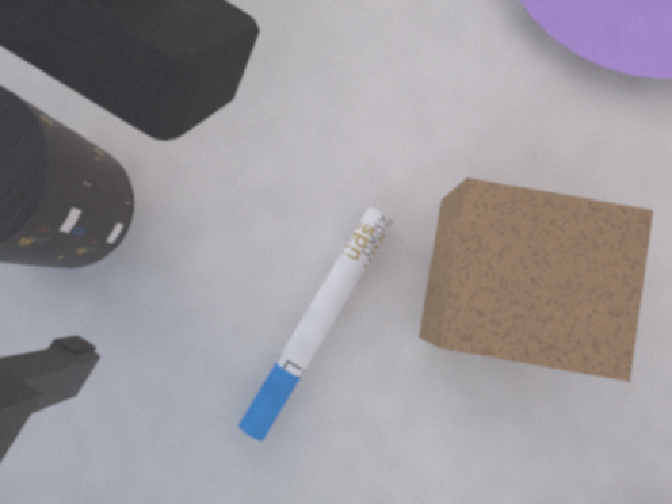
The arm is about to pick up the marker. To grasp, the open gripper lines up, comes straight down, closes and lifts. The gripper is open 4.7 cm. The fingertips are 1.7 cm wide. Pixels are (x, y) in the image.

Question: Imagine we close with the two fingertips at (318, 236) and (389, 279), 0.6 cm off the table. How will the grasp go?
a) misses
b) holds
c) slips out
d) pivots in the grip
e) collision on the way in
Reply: b
